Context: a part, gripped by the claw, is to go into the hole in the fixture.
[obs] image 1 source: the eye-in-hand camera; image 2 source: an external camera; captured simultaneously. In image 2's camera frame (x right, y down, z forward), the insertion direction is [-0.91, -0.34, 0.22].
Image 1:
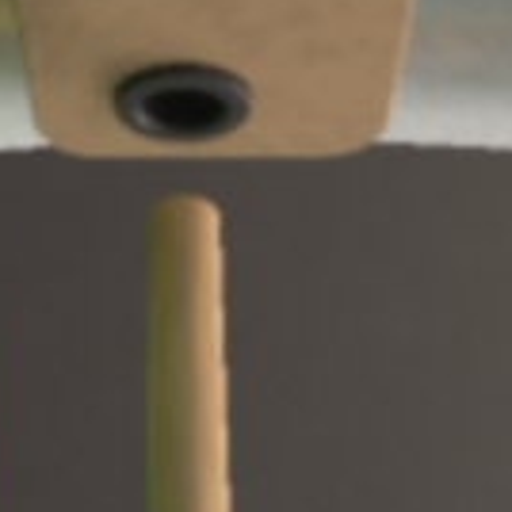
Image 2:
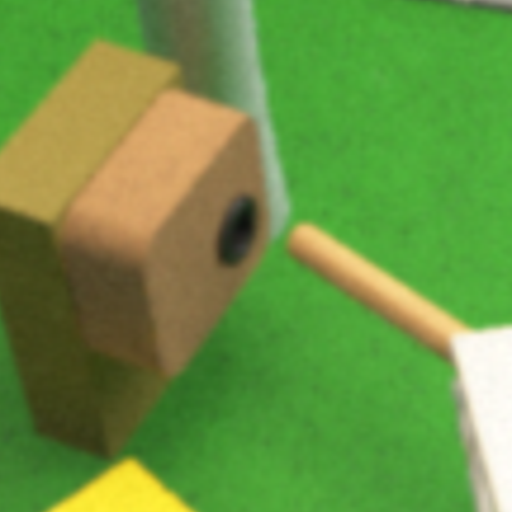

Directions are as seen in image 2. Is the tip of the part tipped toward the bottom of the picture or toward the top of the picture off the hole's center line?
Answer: up
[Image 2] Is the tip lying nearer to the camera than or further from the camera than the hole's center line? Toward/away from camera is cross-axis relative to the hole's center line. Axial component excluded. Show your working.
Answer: Image 2: tip at (299, 240), hole at (242, 232)
Image 1: tip at (183, 219), hole at (182, 111)
Let g be the gap along the axis, d the offset away from image 2's camera, and s the offset downward in image 2
s ≈ -2.0 mm
In image 2 it looks 11.1 mm out along the axis: 0.91 g + 0.4 d = 11.1
In image 1 it looks 0.0 mm across the axis (right is positive): -0.76 d - 0.65 s = 0.0
Solving: g = 11.4 mm, d = 1.7 mm
So: further
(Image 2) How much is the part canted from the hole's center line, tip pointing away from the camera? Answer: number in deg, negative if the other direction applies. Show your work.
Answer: If it were straight, the part would be seen about 68° from end-on
It's seen about 57° from end-on
Its tail end leans 68 - 57 = 11° nearer to the camera, so its tip points further from the camera
So: 11
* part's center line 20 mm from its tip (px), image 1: (185, 366)
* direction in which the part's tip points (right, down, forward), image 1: [-0.02, -0.81, 0.59]
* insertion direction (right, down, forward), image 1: [-0.01, -0.95, 0.32]
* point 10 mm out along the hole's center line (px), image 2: (286, 247)
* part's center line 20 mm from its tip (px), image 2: (372, 289)
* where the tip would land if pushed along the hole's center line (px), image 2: (248, 223)
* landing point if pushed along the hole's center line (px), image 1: (182, 123)
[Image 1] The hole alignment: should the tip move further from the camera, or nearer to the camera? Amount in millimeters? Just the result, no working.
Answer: nearer, 2.7 mm
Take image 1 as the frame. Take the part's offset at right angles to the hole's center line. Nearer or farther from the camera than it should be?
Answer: farther
